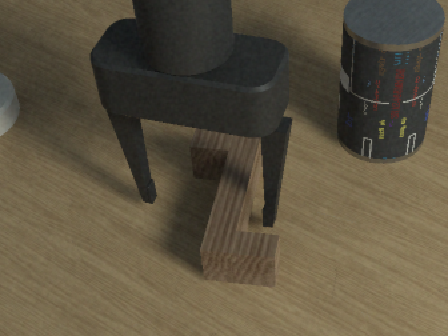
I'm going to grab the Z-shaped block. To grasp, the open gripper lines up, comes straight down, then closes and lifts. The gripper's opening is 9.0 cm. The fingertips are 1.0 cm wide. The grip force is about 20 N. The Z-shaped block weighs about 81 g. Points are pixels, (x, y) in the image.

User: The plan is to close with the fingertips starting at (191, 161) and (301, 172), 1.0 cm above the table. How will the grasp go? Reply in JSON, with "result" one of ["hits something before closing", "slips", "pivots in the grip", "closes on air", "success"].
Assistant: {"result": "success"}
